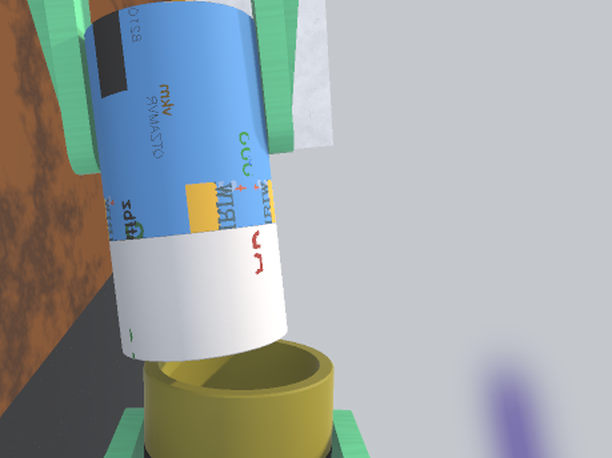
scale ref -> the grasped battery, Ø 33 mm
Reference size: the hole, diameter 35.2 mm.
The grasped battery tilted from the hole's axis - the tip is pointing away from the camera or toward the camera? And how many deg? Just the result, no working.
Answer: toward, 3 degrees
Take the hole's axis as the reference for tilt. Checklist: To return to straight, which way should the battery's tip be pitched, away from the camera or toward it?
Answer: The tip should be pitched 3° away from the camera.
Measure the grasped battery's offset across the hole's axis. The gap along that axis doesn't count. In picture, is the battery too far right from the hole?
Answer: No
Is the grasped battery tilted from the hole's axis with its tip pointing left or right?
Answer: right
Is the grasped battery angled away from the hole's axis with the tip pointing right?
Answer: yes
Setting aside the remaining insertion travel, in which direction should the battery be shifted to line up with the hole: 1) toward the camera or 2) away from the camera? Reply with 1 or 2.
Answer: 2
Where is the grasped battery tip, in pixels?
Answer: (206, 339)
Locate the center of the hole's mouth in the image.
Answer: (239, 360)
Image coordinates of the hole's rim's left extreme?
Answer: (158, 360)
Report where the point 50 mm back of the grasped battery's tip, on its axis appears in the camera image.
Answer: (177, 89)
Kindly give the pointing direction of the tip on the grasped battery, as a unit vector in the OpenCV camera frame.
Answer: [0.11, 0.99, 0.05]
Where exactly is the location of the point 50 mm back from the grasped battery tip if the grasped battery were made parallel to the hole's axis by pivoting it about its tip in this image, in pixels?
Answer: (207, 85)
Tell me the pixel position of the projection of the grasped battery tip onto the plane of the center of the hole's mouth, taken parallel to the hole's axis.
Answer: (205, 374)
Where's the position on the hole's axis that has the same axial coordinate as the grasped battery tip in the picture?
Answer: (239, 328)
